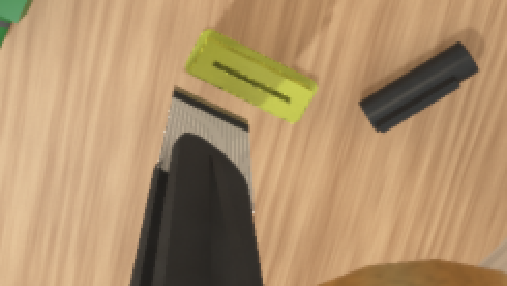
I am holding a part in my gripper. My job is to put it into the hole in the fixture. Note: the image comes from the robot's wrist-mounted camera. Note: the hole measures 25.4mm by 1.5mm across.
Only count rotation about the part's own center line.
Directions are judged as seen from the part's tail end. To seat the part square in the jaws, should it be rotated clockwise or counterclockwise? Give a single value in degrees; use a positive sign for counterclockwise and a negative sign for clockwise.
-13

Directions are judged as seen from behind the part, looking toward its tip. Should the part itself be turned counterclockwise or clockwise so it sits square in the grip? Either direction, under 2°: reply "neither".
clockwise
